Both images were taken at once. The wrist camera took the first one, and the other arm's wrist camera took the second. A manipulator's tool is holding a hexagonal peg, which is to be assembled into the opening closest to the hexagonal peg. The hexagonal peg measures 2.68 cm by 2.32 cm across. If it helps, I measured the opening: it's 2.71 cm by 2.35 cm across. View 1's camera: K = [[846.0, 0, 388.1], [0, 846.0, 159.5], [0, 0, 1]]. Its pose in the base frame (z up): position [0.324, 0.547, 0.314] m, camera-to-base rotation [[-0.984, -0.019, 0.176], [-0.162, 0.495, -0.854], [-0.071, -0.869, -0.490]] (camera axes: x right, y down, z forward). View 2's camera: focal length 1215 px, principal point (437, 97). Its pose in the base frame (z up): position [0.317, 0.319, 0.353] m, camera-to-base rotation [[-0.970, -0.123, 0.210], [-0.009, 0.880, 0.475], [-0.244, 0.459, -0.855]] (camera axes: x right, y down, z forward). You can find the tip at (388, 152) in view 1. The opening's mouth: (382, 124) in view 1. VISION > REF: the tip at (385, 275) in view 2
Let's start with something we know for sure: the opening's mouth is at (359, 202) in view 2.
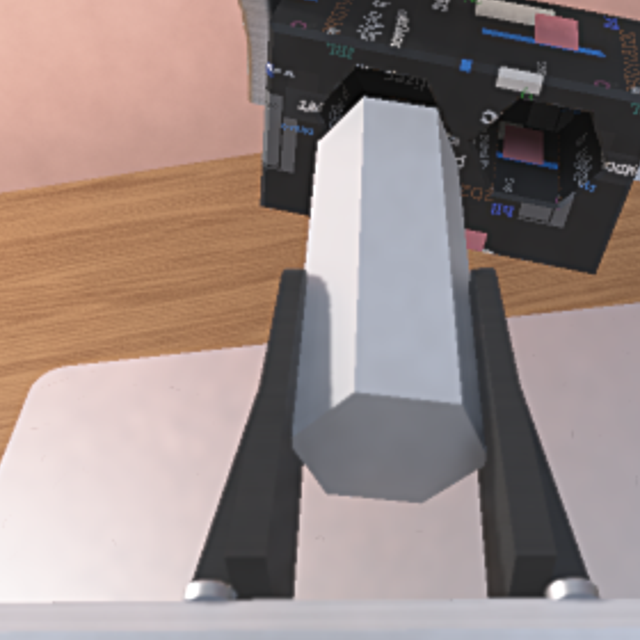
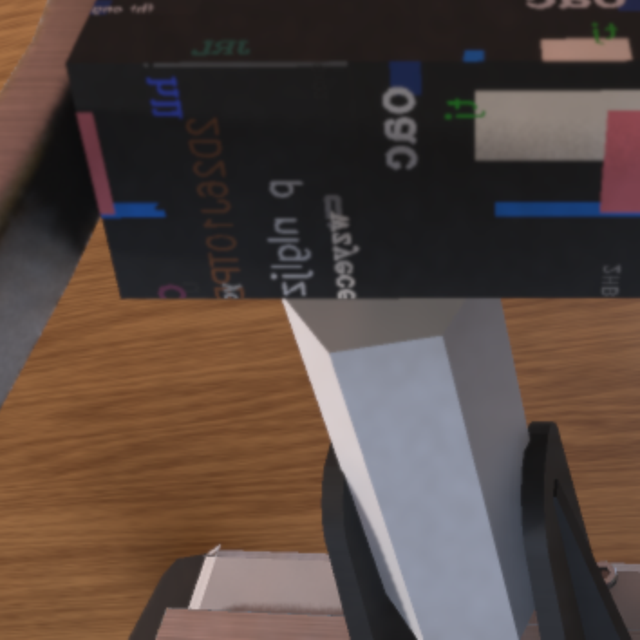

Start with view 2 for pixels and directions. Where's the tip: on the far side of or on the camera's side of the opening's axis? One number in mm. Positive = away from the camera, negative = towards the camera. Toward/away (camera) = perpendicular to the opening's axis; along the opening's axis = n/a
-1.7
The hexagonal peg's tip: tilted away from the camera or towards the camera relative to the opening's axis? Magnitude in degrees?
away, 1 degree
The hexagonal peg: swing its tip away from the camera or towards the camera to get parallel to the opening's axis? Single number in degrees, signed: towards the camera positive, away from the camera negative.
1
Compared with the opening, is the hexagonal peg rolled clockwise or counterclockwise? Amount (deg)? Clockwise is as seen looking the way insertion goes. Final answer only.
clockwise, 3 degrees
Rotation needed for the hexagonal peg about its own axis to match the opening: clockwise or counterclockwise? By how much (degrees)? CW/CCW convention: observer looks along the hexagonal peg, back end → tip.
counterclockwise, 3 degrees
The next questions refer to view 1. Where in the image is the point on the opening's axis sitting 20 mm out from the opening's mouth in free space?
(365, 186)
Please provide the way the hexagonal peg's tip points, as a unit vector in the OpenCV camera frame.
[0.00, -0.62, 0.79]
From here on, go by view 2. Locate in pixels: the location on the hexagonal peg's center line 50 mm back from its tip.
(453, 522)
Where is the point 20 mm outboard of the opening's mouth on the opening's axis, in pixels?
(368, 321)
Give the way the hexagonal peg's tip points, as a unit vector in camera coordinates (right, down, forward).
[-0.18, -0.81, -0.56]
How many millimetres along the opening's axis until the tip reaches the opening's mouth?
10.6 mm
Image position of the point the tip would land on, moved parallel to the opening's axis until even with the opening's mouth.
(381, 209)
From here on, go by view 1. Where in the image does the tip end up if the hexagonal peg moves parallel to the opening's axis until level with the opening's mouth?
(396, 121)
